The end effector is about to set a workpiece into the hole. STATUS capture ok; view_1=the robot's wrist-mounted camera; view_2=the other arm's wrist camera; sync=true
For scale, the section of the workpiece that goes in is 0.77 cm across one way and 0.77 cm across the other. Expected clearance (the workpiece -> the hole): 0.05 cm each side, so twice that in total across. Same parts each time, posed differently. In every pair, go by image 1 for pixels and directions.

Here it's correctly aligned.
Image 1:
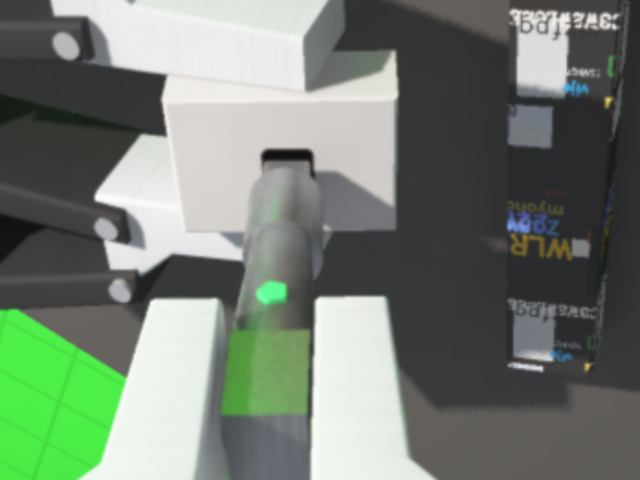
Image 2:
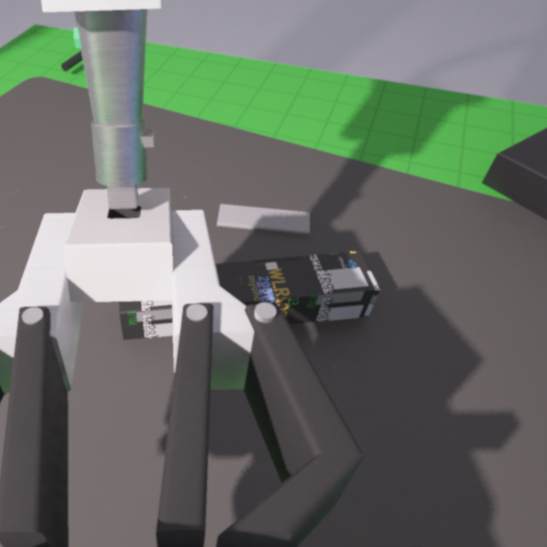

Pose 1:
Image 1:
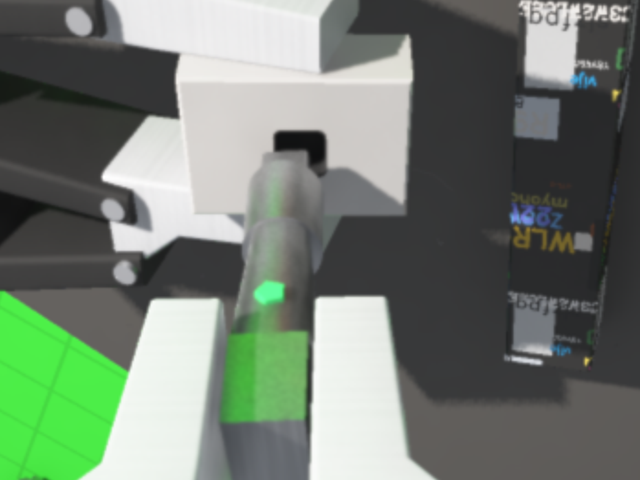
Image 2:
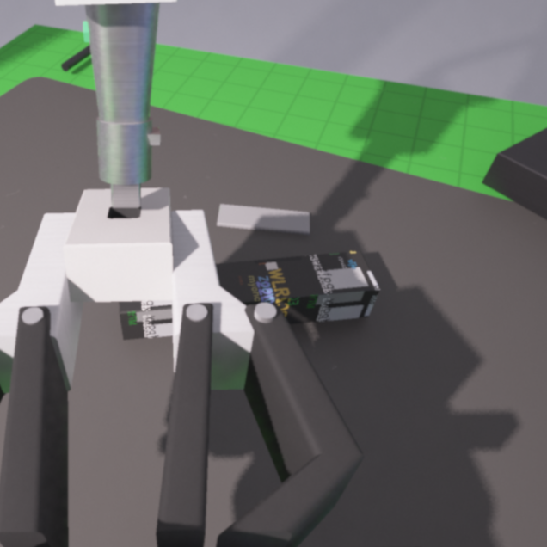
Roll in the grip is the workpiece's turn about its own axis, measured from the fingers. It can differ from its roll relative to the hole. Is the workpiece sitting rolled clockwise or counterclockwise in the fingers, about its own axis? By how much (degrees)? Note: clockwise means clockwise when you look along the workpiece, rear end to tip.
2° counterclockwise

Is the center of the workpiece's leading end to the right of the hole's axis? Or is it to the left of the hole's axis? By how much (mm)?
2 mm left
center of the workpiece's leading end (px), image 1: [287, 170]
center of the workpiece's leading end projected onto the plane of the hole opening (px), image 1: [287, 158]

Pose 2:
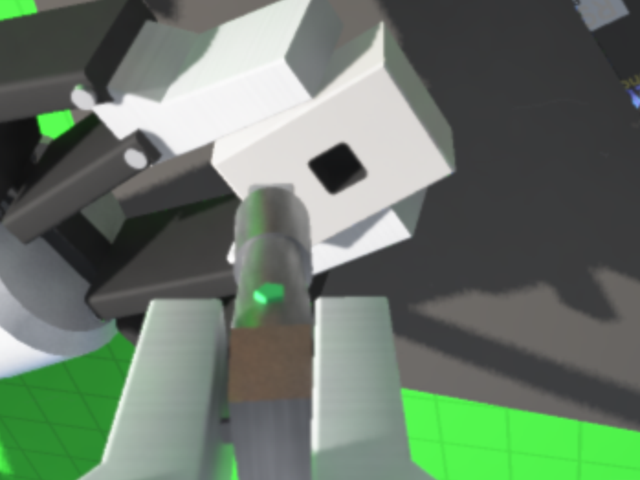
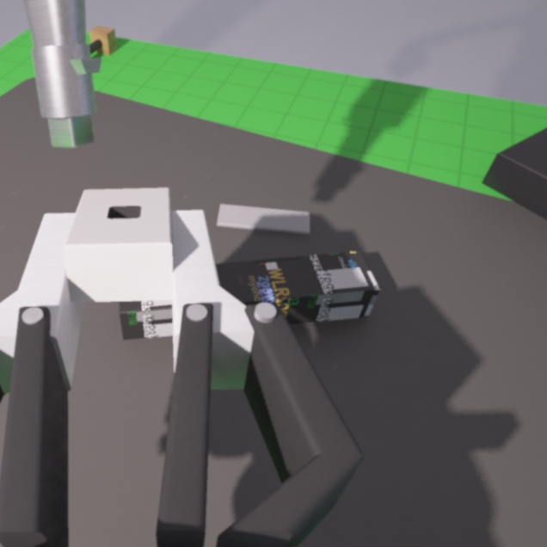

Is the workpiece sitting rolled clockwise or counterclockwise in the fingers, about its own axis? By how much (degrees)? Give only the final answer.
0°

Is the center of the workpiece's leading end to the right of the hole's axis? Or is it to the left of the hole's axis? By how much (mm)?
11 mm left
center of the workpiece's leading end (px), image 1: [272, 203]
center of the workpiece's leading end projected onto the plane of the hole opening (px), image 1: [279, 140]
